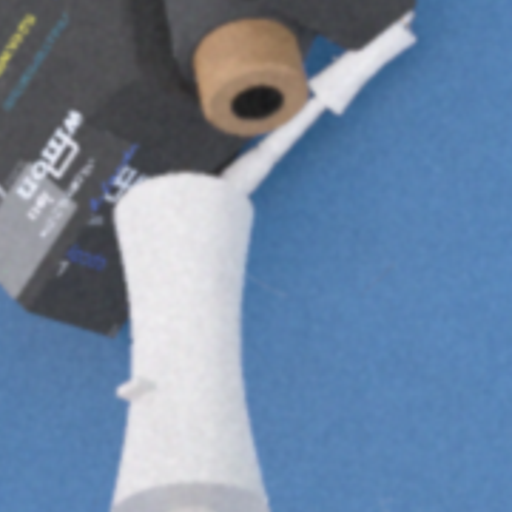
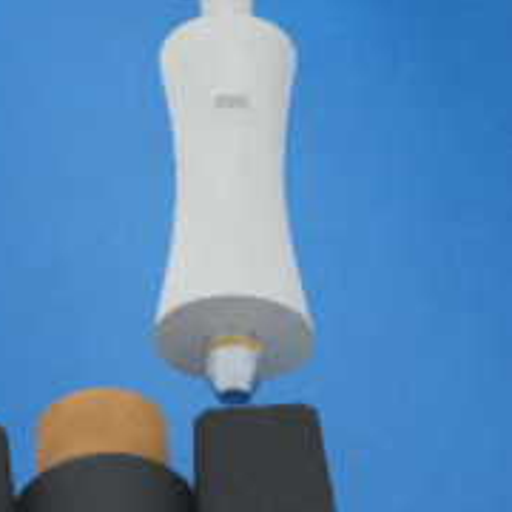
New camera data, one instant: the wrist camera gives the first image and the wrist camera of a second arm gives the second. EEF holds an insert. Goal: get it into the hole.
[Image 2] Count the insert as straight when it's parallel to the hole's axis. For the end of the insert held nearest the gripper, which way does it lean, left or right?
right
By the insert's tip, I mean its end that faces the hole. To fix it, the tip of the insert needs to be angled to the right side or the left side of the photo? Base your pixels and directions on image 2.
It needs to be angled to the right side.
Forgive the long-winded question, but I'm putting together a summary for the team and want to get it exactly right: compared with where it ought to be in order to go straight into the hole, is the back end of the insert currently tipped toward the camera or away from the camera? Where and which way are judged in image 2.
Toward
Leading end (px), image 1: (183, 173)
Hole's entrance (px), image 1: (257, 103)
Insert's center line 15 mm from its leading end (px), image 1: (186, 320)
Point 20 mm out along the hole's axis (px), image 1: (302, 297)
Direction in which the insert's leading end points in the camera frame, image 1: [-0.06, -0.79, 0.61]
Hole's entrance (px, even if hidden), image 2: (100, 423)
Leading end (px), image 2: (234, 397)
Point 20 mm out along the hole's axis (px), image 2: (88, 205)
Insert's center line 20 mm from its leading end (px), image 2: (229, 171)
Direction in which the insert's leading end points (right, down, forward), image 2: [-0.04, 0.68, -0.73]
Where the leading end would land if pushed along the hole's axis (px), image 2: (236, 412)
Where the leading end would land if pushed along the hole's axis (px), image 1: (181, 162)
